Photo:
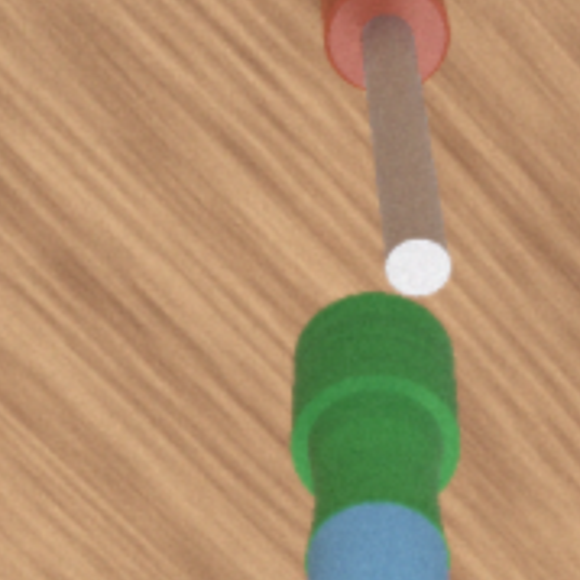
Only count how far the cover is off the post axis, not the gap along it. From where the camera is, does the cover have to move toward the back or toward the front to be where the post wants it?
back
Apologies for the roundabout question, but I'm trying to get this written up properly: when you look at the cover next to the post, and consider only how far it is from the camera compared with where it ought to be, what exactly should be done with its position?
Move it farther from the camera
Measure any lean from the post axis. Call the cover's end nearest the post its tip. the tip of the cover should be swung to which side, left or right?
left
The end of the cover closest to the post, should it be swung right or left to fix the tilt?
It should be swung left.
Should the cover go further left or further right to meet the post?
right
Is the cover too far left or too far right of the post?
left
